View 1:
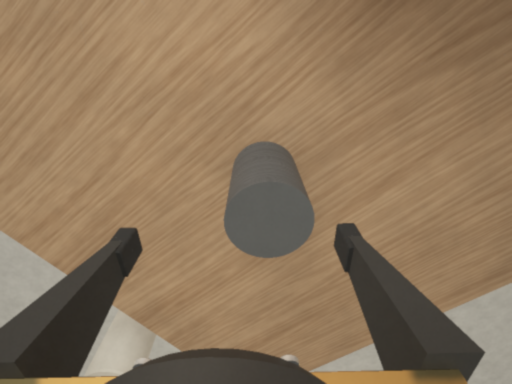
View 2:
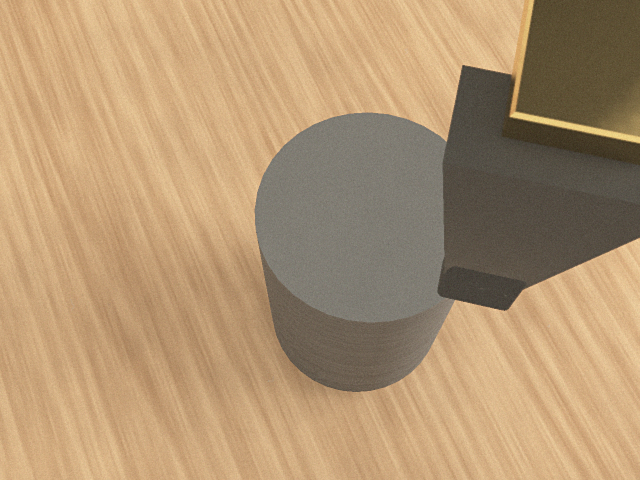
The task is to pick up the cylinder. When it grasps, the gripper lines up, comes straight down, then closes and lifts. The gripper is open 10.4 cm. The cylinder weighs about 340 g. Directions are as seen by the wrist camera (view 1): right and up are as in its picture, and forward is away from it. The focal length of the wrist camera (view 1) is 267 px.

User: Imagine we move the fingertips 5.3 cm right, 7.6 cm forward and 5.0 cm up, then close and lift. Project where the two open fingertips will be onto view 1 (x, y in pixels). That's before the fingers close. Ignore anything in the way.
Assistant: [245, 161] and [372, 159]

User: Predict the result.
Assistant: A finger hits the cylinder on the way in.

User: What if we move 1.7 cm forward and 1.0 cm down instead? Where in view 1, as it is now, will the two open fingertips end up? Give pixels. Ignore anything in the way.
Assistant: [153, 250] and [326, 247]

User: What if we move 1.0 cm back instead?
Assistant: [132, 242] and [341, 238]

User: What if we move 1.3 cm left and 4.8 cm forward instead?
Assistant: [150, 227] and [296, 224]

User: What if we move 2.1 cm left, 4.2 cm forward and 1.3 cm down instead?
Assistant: [136, 247] and [287, 244]

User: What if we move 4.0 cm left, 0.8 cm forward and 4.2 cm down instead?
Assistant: [76, 310] and [259, 306]

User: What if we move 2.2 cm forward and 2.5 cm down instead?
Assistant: [155, 274] and [324, 270]

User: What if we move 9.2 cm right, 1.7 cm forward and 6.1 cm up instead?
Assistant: [306, 133] and [478, 129]
